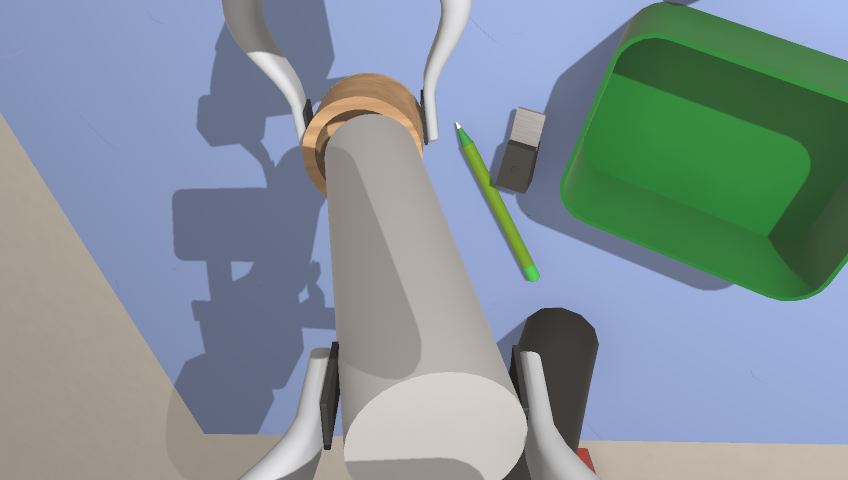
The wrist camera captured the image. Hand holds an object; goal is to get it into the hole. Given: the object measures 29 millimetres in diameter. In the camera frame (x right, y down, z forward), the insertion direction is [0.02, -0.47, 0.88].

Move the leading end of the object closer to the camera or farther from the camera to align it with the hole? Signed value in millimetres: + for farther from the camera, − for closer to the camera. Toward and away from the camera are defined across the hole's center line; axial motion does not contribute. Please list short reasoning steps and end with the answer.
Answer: Tip at (371, 159), hole at (362, 155)
Gap along the axis ≈ 5.2 mm
Pushed straight in, it lands at (373, 153)
Its miss has a component of 5.3 px closer to the camera
Scale that way ≈ 2.95 px/mm
Offset = 5.3 / 2.95 = 1.8 mm
Answer: 1.8
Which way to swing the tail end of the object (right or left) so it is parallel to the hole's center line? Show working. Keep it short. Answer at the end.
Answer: Tip at (371, 159)
50 mm back along its center line: (389, 235)
If it were straight, that would be at (353, 234)
The difference has a component of 34.9 px right
At about 4.09 px/mm, that's 34.9 / 4.09 = 8.5 mm
Its tail end leans asin(8.5 / 50) = 10° that way, so its tip points left
Answer: Left
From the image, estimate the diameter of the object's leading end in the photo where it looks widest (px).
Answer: 93 px
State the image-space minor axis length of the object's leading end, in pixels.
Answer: 87 px
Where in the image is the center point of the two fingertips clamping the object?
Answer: (425, 364)
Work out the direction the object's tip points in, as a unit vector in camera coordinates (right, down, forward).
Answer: [-0.15, -0.48, 0.87]
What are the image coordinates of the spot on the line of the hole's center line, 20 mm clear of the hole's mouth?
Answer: (355, 180)
